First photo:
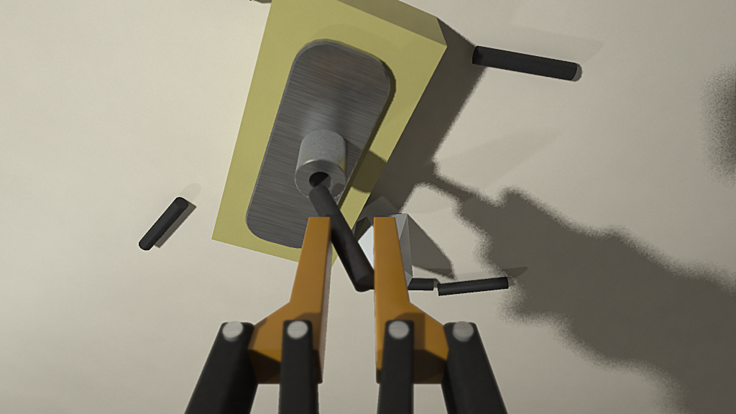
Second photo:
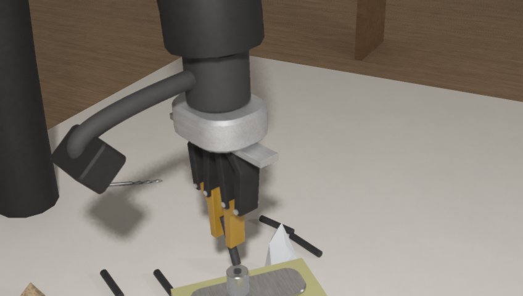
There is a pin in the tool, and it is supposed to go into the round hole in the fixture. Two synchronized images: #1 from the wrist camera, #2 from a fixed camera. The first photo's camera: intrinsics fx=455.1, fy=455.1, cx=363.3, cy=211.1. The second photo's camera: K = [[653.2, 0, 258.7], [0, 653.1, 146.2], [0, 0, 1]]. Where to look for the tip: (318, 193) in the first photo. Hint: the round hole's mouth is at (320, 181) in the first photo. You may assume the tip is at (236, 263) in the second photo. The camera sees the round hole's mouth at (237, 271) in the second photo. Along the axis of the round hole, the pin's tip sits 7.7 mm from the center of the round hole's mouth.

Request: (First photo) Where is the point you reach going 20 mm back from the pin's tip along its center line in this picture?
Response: (338, 230)
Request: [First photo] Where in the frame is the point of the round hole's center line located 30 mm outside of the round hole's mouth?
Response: (313, 238)
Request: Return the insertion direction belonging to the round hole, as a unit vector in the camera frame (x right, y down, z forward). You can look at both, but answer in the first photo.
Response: [0.00, -0.65, 0.76]
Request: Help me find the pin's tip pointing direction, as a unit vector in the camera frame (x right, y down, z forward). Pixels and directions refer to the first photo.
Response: [-0.39, -0.63, 0.68]
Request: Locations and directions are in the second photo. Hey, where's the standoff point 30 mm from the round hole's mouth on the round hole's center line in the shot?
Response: (236, 242)
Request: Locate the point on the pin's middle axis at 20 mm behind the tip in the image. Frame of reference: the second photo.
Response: (230, 241)
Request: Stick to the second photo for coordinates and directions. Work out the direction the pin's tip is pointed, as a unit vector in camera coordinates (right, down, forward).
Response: [0.25, 0.96, 0.15]
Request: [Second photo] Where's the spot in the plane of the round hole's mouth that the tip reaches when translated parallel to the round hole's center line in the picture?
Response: (237, 271)
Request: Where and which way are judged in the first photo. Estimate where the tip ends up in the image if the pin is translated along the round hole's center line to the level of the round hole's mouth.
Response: (320, 180)
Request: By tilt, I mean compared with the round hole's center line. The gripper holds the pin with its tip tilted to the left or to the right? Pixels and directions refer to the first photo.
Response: The tip is tilted to the left.
